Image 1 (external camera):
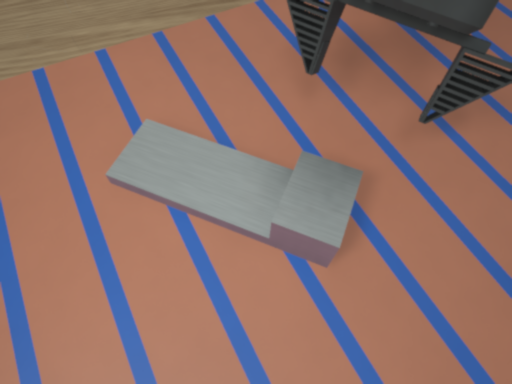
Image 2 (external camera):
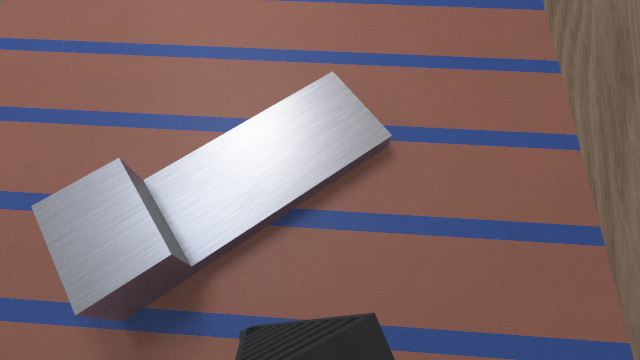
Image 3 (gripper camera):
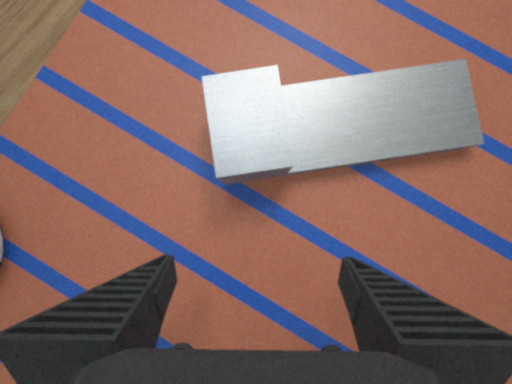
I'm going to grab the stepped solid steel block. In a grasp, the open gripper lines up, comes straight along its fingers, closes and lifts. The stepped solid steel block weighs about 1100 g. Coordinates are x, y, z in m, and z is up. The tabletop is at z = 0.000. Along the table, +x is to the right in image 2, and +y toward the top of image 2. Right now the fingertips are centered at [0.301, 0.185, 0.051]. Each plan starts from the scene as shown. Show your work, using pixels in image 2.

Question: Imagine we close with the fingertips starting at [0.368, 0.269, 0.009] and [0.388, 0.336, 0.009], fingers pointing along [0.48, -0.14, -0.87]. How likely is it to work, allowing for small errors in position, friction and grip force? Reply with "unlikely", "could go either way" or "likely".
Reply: Open fingertips: [347, 196] and [378, 86]
Their height above the table: 0.009 m
Way in: clear.
The fingers overlap it by 0.006 m from their tips.
They meet a corner or a slope.
That's too steep for friction to hold.
Answer: unlikely

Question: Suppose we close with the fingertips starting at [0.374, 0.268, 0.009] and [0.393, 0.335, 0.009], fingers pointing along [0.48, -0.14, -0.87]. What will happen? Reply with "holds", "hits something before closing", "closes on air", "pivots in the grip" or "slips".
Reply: Open fingertips: [359, 199] and [388, 89]
Their height above the table: 0.009 m
Way in: clear.
The fingers overlap it by 0.007 m from their tips.
They meet a corner or a slope.
That's too steep for friction to hold.
Answer: slips
